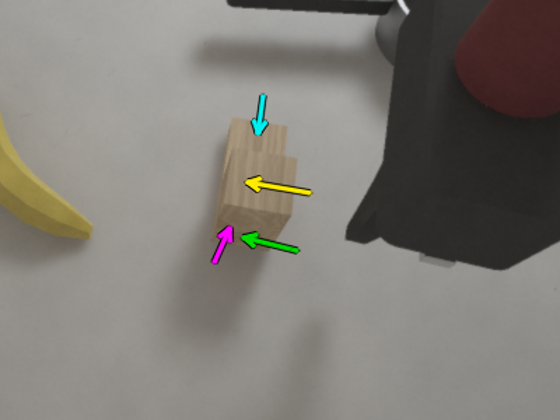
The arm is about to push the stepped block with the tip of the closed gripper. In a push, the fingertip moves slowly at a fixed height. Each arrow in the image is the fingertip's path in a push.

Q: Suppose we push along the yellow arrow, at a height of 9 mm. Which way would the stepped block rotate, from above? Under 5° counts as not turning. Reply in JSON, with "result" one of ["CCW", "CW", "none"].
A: {"result": "CCW"}
